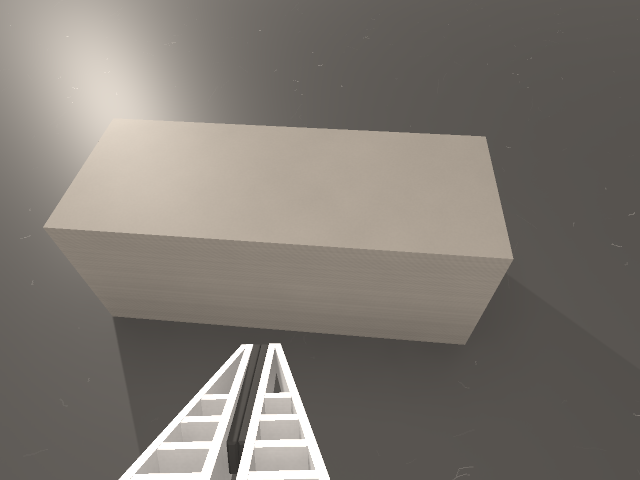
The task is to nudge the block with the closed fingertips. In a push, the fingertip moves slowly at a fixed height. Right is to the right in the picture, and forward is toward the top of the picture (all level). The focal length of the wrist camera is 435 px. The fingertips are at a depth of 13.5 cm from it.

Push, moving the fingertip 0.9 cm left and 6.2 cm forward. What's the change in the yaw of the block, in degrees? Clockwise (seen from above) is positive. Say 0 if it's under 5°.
11

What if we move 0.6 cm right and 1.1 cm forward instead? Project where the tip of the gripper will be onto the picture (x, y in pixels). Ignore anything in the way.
[282, 325]

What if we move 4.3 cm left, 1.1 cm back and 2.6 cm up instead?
[72, 354]

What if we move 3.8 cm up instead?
[243, 290]
